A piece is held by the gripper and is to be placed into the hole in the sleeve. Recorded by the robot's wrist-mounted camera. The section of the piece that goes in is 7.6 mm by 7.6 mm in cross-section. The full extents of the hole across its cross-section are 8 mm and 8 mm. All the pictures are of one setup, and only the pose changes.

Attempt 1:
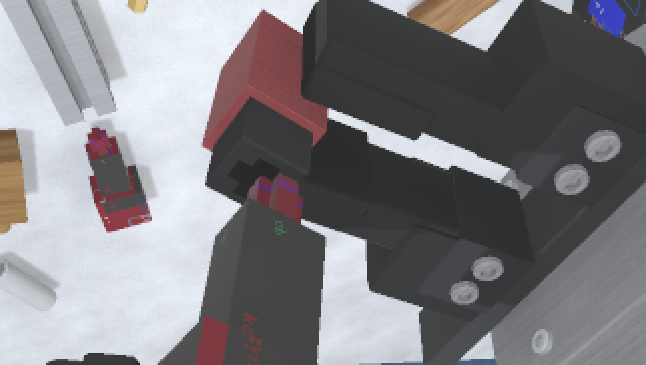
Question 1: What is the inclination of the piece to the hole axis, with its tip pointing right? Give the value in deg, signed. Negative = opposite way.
-0.3
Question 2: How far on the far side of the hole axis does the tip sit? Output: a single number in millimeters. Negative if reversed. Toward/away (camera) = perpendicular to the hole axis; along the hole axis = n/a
1.4
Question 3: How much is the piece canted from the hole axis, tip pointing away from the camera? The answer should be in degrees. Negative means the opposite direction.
-2.4
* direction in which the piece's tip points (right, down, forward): [0.06, -0.76, 0.65]
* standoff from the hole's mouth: 0.3 mm

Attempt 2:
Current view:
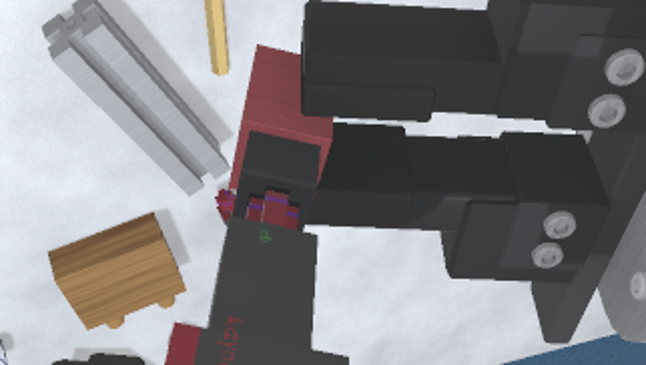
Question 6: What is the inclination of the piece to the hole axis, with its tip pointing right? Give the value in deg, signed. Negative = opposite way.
-0.2
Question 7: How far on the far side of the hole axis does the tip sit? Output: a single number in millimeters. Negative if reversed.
0.0
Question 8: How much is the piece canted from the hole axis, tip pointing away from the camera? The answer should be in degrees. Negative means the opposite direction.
3.1
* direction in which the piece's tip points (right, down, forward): [0.04, -0.69, 0.72]
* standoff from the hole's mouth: 1.0 mm

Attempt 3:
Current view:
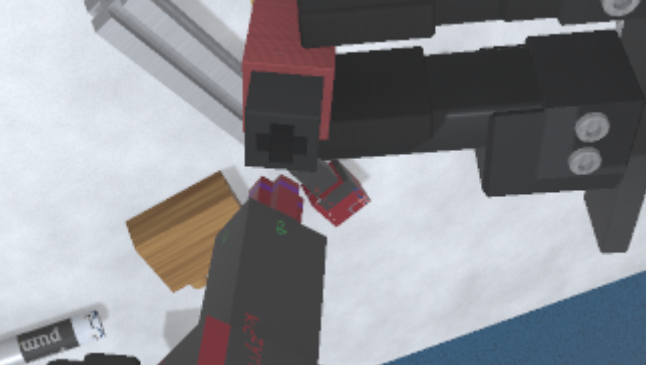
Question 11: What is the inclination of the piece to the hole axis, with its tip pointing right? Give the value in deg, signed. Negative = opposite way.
0.4
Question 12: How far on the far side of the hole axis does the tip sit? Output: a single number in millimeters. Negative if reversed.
2.2
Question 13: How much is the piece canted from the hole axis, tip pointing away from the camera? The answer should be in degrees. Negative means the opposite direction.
1.6
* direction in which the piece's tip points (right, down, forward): [0.06, -0.76, 0.65]
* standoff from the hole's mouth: 8.5 mm

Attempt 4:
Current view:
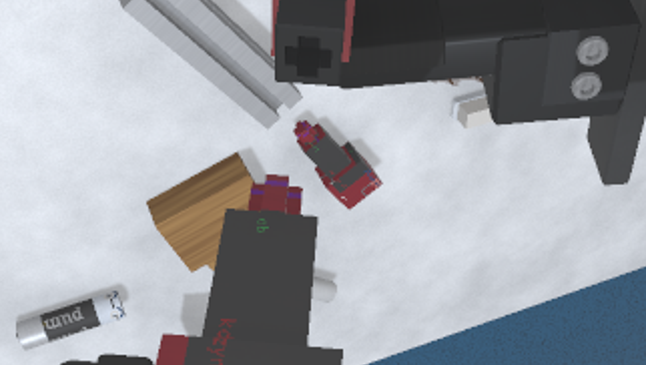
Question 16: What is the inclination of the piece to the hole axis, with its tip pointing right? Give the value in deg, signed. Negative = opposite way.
0.0
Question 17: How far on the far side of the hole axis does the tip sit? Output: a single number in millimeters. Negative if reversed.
4.4
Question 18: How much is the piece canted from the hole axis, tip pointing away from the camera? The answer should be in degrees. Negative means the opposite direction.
0.0
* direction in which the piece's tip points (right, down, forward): [0.06, -0.76, 0.65]
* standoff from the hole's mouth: 29.5 mm

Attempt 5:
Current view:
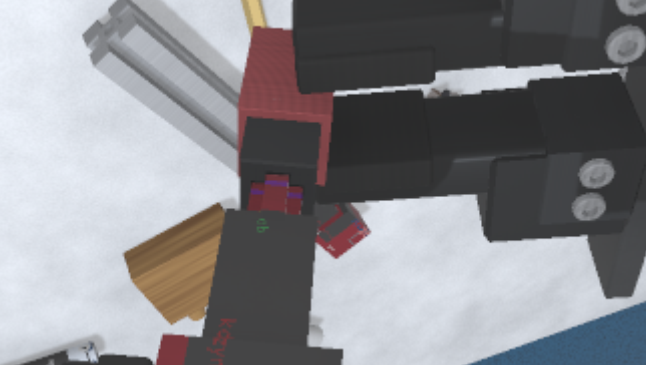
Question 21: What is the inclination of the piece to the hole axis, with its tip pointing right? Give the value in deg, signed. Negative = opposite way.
0.0
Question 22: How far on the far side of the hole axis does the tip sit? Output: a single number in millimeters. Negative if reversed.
0.0
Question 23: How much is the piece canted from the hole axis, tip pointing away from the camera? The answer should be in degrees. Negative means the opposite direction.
0.0
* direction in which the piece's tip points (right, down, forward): [0.06, -0.76, 0.65]
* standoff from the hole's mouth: 0.2 mm

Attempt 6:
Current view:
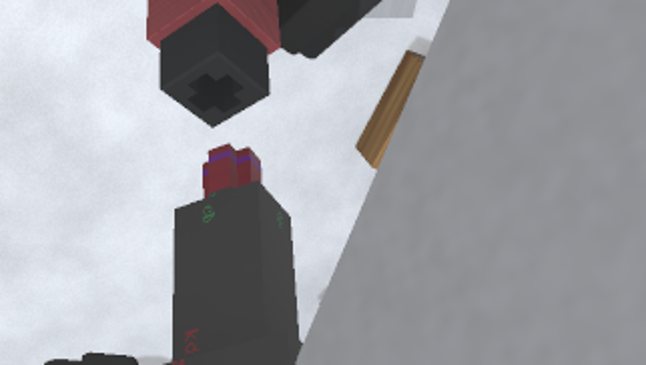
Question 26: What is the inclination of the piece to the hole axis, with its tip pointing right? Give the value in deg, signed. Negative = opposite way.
0.1
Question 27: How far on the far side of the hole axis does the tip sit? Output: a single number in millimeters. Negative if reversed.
2.5
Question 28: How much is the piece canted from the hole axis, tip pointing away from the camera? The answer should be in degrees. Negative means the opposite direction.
0.1
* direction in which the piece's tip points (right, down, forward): [-0.07, -0.86, 0.50]
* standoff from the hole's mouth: 10.5 mm
